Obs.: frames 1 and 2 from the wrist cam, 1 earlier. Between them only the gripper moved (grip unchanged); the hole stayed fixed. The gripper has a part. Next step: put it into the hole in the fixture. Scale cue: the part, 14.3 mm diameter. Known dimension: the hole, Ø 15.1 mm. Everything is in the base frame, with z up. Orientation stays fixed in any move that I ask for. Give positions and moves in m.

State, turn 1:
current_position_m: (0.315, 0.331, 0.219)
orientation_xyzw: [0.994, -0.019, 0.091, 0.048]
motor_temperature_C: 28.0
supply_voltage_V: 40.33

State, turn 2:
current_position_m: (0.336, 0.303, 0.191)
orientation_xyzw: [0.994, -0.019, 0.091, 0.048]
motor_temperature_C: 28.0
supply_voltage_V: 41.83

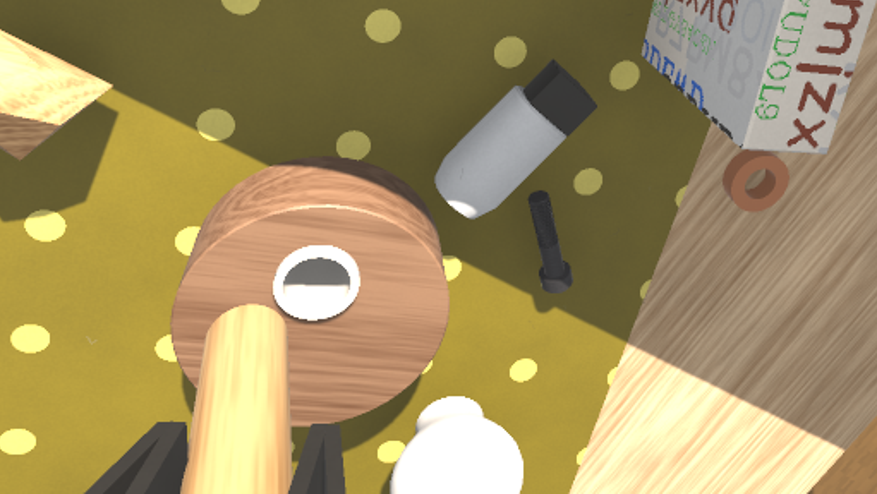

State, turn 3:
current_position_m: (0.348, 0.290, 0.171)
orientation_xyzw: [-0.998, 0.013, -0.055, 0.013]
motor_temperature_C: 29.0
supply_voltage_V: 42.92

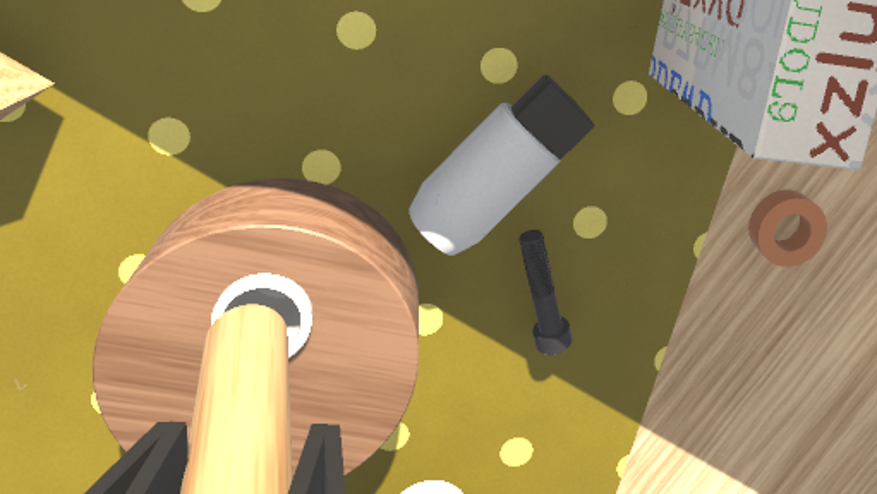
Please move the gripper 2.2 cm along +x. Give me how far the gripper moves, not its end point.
(0.022, 0.000, 0.000)
